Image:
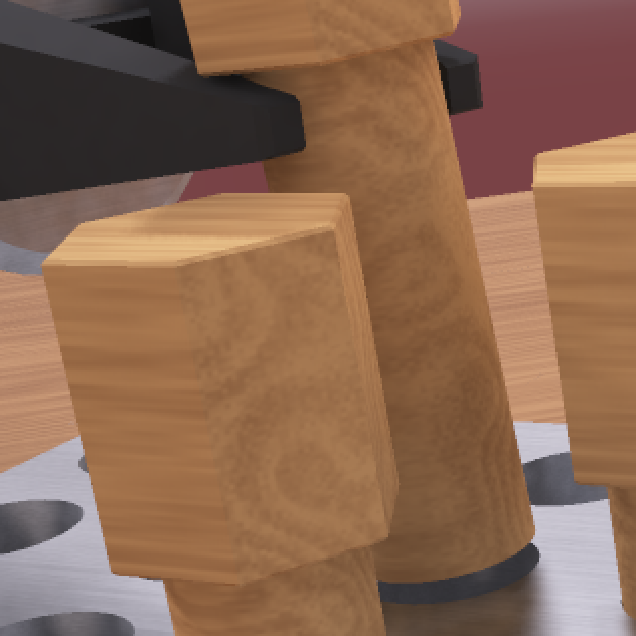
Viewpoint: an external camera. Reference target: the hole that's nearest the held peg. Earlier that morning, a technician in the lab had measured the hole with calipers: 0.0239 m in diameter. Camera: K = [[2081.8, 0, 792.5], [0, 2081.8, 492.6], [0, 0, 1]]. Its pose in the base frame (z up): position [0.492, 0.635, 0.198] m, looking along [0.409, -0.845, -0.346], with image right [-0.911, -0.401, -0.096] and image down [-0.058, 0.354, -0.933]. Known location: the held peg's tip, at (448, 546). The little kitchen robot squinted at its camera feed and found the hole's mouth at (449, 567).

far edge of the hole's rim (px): (444, 536)
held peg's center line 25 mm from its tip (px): (408, 368)
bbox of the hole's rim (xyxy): [358, 533, 539, 604]
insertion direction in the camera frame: [0.10, 0.93, 0.35]
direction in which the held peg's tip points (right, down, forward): [0.15, 0.93, 0.34]
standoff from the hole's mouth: 2 mm
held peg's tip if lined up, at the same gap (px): (447, 554)
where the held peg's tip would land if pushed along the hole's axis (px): (450, 559)
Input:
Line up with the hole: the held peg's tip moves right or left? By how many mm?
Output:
0 mm
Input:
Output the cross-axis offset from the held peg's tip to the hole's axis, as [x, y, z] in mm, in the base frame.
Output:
[-1.5, 2.5, 0.0]
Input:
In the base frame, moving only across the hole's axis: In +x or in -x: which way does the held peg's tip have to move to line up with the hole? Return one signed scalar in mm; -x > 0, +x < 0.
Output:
2
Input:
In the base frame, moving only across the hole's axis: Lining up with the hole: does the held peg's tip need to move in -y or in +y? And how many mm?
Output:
3 mm +y
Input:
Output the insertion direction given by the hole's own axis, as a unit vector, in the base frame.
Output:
[0.00, 0.00, -1.00]
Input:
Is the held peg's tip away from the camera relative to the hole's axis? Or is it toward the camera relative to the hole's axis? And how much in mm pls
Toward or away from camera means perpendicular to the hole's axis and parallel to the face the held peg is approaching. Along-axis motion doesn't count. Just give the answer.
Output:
3 mm away
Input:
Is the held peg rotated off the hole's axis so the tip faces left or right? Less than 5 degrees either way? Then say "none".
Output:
none
